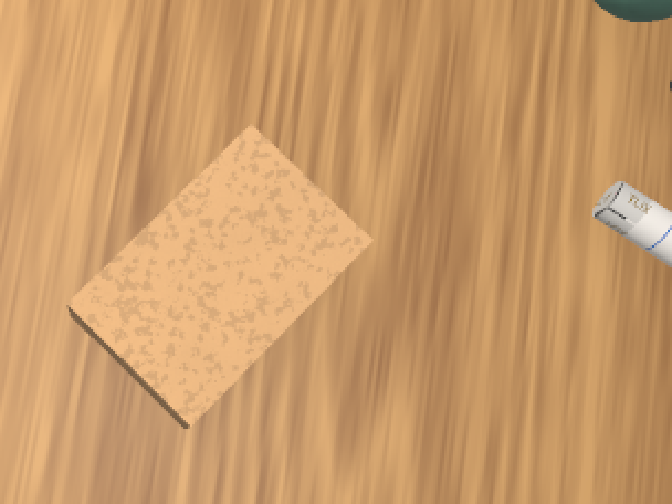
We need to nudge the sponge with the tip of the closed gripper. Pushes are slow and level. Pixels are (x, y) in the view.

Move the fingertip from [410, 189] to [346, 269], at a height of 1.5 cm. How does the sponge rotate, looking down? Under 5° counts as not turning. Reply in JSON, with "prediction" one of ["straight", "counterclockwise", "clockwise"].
{"prediction": "clockwise"}

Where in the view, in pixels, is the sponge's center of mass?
[217, 279]

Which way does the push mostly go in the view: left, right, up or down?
down
